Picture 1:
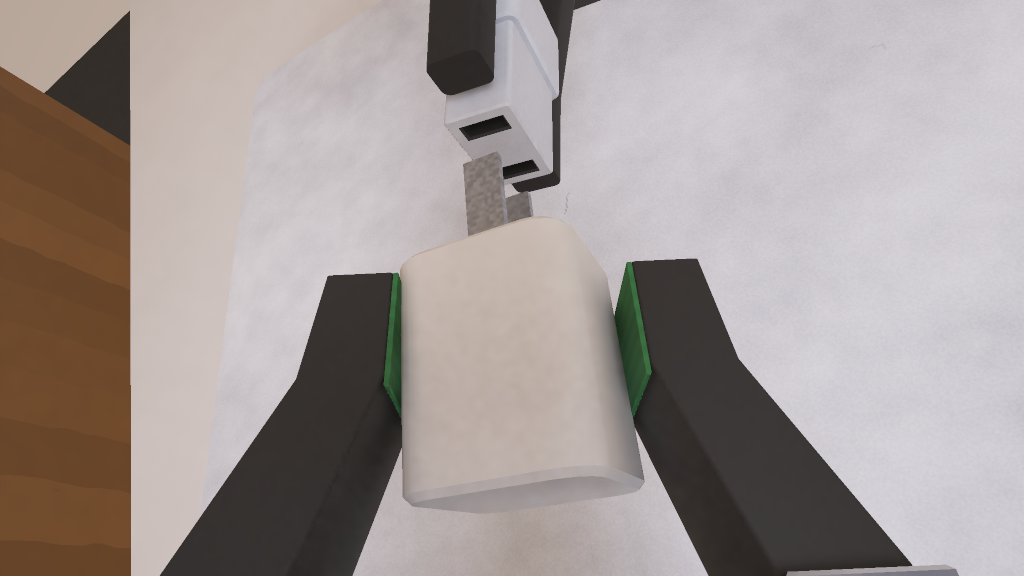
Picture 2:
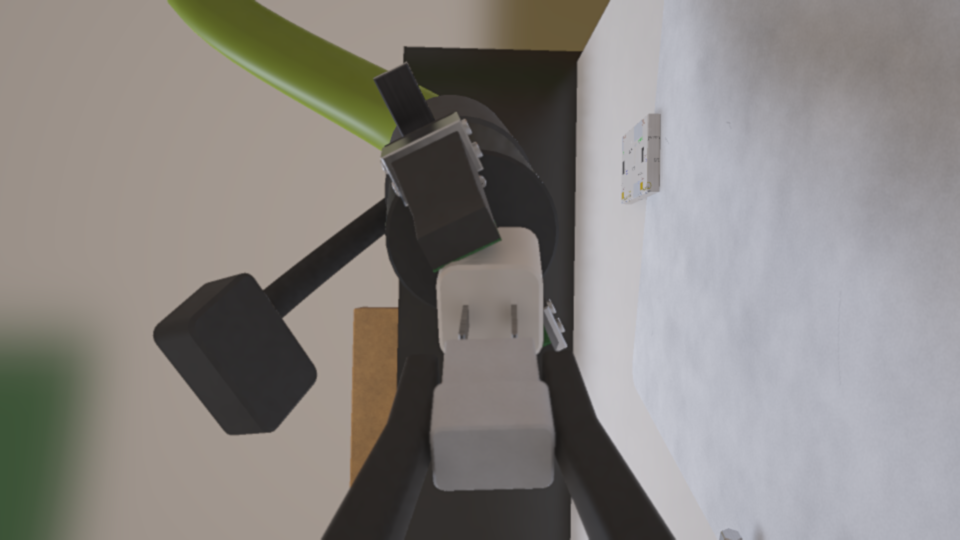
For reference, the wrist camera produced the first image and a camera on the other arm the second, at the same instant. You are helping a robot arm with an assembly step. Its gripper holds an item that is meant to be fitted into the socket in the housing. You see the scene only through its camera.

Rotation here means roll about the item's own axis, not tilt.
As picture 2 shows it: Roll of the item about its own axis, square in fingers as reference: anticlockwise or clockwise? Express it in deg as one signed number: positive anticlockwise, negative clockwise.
-23

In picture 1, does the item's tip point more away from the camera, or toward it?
away

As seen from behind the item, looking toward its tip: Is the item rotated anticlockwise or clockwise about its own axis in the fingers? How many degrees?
23 degrees anticlockwise
